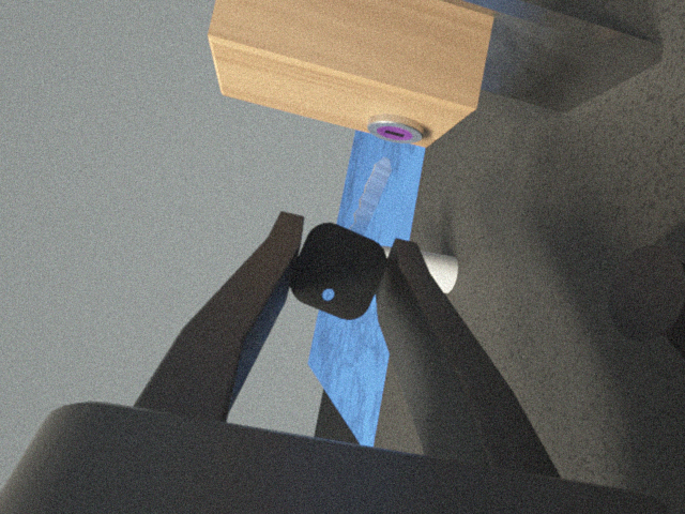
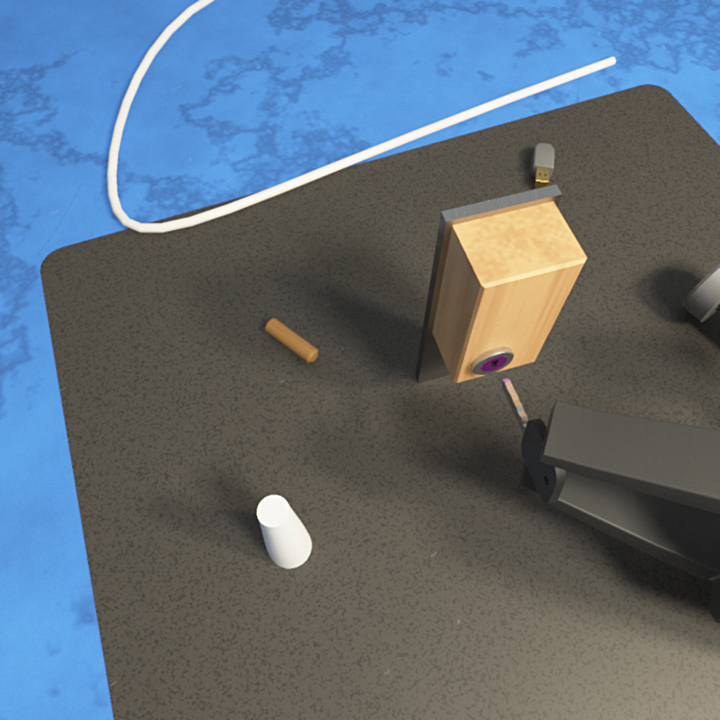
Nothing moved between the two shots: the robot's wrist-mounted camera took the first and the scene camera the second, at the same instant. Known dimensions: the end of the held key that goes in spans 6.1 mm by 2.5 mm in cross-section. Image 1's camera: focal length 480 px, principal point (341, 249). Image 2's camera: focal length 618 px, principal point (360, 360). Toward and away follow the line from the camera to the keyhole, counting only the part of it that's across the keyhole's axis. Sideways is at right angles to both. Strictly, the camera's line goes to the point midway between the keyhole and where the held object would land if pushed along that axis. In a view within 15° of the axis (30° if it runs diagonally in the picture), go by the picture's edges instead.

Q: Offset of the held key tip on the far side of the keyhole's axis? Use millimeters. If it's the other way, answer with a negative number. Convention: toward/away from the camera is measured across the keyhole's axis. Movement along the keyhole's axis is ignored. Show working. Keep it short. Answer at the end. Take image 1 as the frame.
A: Image 1: tip at (385, 158), keyhole at (394, 133)
Image 2: tip at (504, 380), keyhole at (493, 364)
Let g be the gap along the axis, d the offset away from image 1's camera, and s the offset to the right in image 1
s ≈ -1.2 mm
In image 1 it looks 8.2 mm out along the axis: 0.94 g + 0.33 d = 8.2
In image 2 it looks 1.2 mm across the axis (right is positive): -0.99 d - 0.17 s = 1.2
Solving: g = 9.1 mm, d = -1.0 mm
Answer: -1.0
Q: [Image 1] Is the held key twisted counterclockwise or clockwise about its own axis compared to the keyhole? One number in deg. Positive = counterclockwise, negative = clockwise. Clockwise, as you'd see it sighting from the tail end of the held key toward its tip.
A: 0
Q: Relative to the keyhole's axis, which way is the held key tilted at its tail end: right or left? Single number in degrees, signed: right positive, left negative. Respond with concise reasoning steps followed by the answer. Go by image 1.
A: Tip at (385, 158)
50 mm back along its center line: (325, 301)
If it were straight, that would be at (354, 311)
The difference has a component of 30.9 px left
At about 3.16 px/mm, that's 30.9 / 3.16 = 9.8 mm
Its tail end leans asin(9.8 / 50) = 11° that way, so its tip points right
Answer: -11
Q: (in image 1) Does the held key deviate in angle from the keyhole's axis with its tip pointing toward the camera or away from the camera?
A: toward
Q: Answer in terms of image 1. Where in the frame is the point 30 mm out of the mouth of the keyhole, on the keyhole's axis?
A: (376, 222)
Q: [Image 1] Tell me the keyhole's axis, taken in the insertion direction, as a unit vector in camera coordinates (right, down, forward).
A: [0.20, -0.98, 0.08]
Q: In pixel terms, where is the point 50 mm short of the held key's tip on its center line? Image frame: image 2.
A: (553, 485)
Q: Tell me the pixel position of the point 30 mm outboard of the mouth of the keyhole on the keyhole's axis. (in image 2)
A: (522, 426)
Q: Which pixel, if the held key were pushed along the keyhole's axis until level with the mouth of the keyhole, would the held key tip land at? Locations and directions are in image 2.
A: (496, 362)
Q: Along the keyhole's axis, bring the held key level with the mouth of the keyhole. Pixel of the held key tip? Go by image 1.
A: (391, 131)
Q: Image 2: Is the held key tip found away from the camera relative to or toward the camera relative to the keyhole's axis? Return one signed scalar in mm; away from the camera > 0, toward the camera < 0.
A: -1.0
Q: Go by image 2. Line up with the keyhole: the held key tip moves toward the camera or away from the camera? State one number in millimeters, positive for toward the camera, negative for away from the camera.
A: -1.0
